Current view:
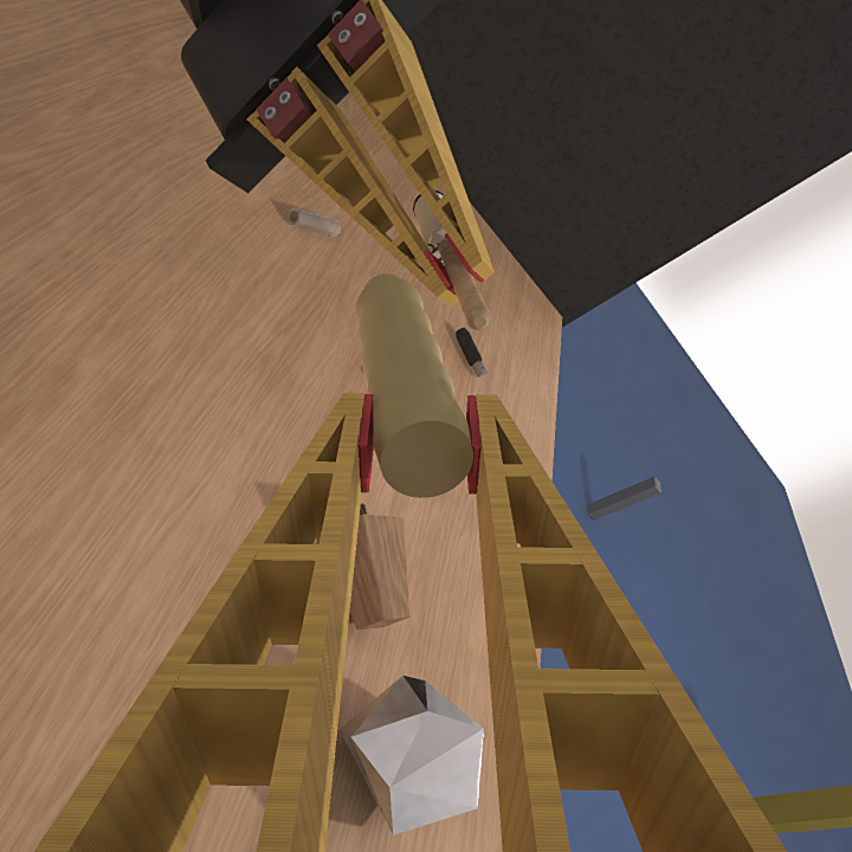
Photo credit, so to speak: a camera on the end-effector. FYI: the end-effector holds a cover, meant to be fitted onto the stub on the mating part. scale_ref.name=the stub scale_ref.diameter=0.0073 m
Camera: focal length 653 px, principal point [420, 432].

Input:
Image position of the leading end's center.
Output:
[386, 297]

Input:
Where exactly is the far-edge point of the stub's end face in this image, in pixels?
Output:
[481, 327]

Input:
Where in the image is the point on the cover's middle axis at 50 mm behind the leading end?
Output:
[407, 380]

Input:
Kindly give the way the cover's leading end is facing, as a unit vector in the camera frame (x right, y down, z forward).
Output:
[-0.13, -0.54, 0.83]

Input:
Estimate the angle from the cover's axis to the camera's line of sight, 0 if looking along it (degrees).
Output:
22°

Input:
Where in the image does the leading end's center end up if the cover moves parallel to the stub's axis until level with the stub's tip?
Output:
[385, 293]

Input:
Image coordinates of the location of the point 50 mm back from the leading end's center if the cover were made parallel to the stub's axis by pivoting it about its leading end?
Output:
[407, 397]

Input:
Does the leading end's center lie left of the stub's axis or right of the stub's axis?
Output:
left

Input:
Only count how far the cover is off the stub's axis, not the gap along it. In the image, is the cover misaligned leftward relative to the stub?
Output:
Yes

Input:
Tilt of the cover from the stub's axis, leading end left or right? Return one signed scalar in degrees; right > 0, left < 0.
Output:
-1

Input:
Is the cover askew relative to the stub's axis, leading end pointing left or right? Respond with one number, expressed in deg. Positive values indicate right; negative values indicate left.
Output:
-1

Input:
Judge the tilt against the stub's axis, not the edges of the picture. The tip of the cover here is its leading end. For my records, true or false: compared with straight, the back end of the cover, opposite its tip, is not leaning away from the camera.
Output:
True

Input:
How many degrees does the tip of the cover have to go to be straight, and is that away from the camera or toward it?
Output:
5°, toward the camera

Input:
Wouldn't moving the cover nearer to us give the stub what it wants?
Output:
No
